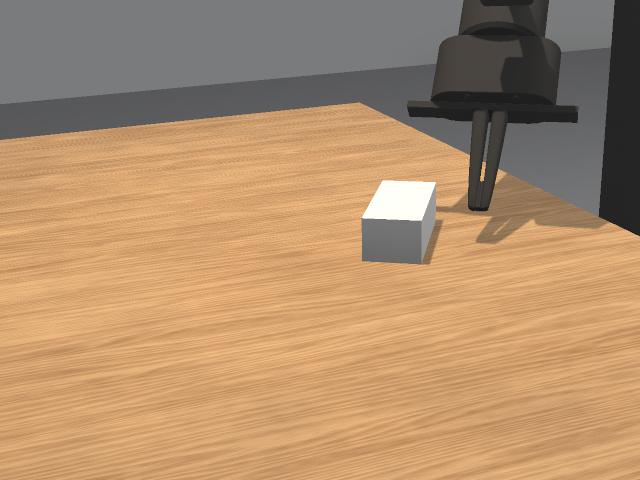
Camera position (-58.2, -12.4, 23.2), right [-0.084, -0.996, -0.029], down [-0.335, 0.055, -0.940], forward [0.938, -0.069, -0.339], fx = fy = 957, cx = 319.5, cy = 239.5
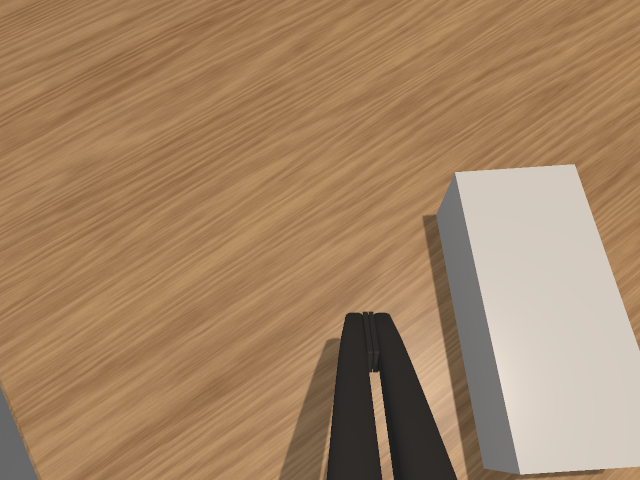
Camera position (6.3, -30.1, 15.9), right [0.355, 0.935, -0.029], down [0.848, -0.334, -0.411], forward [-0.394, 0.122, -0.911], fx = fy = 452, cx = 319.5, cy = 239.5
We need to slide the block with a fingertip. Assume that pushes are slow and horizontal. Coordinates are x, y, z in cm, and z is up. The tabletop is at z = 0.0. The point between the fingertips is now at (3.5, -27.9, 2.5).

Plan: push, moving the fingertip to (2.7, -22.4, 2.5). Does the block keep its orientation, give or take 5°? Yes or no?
No

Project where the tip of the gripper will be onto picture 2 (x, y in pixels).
(515, 238)

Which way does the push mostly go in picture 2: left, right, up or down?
right

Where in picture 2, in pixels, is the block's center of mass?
(530, 311)

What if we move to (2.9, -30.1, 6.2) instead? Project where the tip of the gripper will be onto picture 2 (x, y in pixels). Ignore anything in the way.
(278, 291)

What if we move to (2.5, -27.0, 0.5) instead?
(375, 299)

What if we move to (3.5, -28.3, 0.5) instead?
(353, 338)

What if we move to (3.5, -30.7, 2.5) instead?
(279, 354)
